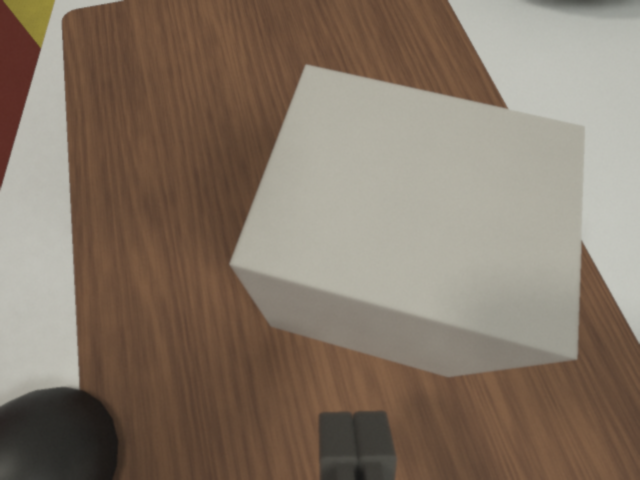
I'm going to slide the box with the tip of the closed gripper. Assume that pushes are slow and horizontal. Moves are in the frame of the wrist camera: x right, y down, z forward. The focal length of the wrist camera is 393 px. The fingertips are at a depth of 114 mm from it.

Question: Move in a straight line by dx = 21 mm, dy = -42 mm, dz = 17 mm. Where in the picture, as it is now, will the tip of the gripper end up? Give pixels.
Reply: [411, 285]

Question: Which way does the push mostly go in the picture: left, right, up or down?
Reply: up

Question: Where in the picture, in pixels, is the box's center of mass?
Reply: [390, 250]

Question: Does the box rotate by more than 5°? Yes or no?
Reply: Yes

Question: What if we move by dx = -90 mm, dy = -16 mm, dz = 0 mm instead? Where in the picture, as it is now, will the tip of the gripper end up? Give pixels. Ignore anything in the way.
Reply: [40, 381]

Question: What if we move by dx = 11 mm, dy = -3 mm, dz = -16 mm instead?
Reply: [401, 460]

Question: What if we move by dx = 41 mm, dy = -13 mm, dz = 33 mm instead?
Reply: [454, 358]
